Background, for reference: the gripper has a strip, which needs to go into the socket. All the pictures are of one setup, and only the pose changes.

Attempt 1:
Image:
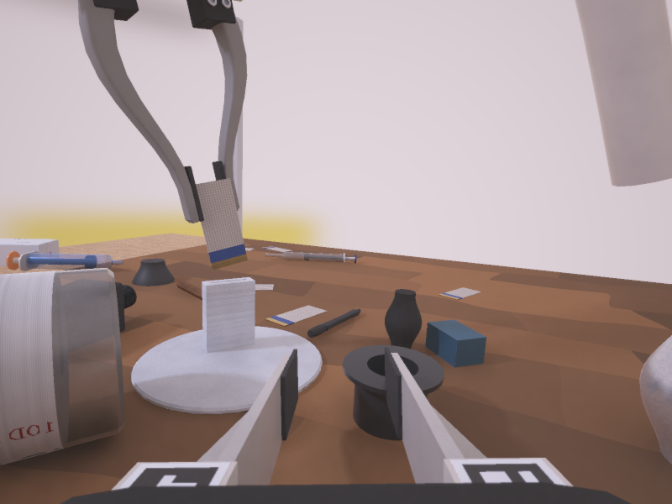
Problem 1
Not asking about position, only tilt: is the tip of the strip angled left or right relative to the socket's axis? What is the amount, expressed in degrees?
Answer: Right, 11.9°
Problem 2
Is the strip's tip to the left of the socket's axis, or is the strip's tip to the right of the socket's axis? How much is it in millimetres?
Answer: Right, 0.8 mm
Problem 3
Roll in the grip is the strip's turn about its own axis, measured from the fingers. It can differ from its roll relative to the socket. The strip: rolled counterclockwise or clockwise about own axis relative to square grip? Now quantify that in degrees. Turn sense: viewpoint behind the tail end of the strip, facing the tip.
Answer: Clockwise, 17.7°

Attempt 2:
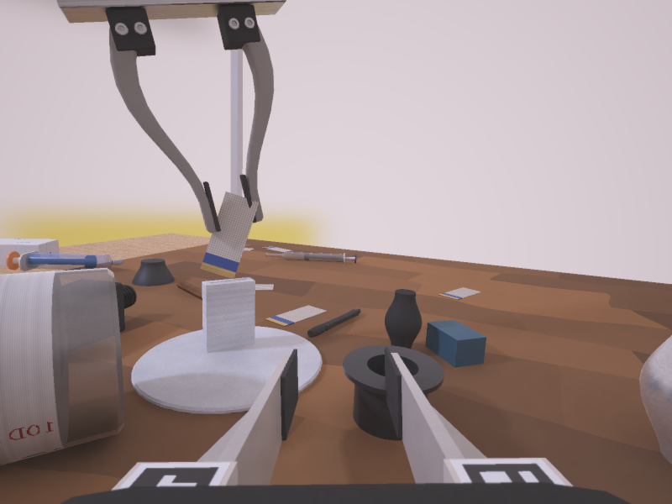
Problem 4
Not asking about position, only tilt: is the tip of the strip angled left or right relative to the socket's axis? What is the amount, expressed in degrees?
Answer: Left, 17.7°
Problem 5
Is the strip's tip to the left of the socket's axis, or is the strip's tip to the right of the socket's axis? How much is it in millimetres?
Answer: Left, 6.5 mm
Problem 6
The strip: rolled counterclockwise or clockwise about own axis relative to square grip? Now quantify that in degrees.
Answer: Clockwise, 20.8°

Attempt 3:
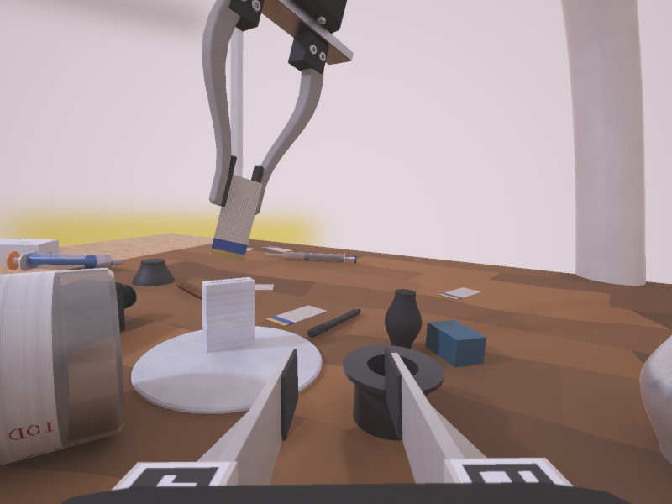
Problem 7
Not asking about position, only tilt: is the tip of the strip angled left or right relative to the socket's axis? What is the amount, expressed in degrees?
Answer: Left, 13.2°
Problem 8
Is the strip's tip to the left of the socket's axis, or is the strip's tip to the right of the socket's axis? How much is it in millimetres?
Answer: Left, 1.1 mm
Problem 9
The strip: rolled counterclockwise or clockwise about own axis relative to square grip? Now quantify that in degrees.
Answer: Clockwise, 15.5°

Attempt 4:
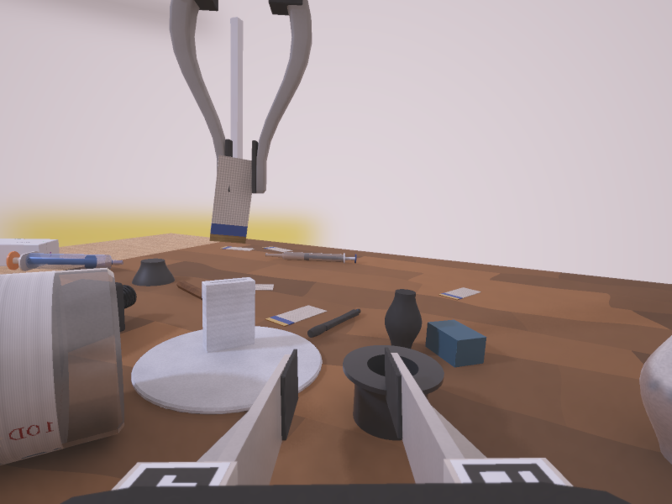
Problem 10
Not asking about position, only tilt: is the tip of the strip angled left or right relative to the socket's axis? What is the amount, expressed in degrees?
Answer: Left, 6.6°
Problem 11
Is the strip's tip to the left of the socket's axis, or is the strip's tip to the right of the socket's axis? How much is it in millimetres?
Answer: Left, 0.6 mm
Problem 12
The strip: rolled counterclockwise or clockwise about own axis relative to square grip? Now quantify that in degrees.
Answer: Counterclockwise, 24.0°

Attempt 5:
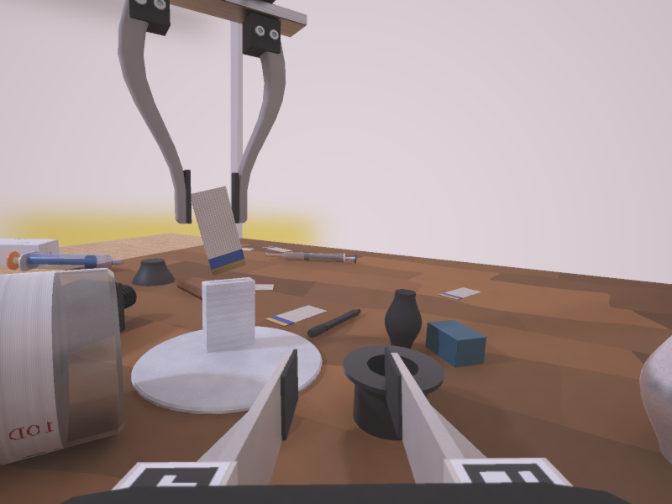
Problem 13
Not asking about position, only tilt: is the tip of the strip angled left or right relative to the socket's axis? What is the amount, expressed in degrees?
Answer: Right, 14.0°
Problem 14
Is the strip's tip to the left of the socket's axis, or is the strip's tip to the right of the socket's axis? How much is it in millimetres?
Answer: Right, 0.4 mm
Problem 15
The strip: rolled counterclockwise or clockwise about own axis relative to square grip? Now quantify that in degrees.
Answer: 0.0°
